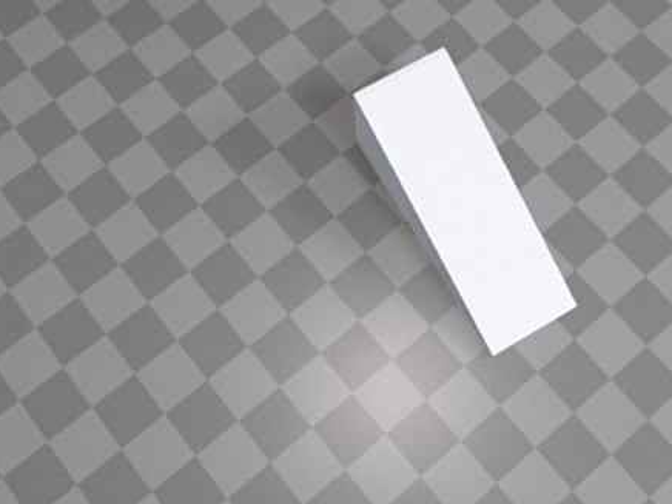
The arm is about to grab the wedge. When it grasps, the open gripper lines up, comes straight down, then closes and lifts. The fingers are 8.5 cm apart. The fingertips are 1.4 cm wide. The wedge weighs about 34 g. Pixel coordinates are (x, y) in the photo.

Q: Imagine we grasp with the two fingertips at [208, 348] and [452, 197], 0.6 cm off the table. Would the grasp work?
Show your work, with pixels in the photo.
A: Way in: a finger hits the wedge at [460, 145].
Answer: No.
